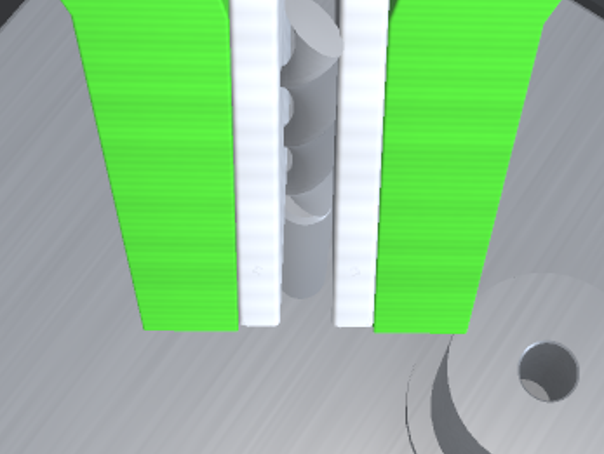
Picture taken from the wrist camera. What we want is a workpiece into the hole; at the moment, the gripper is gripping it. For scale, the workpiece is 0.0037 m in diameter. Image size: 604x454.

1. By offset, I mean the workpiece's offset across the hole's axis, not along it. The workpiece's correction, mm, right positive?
20.0 mm
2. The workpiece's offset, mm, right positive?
-20.0 mm
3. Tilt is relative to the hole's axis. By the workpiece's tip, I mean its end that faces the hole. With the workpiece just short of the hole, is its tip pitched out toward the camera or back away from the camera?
Back away from the camera
